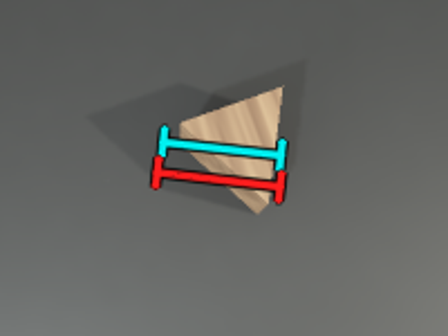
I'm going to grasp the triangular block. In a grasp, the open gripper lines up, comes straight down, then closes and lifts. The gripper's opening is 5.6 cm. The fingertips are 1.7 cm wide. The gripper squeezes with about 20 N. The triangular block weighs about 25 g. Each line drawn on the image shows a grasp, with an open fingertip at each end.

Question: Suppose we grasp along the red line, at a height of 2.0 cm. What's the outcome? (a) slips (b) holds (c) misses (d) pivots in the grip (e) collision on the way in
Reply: a
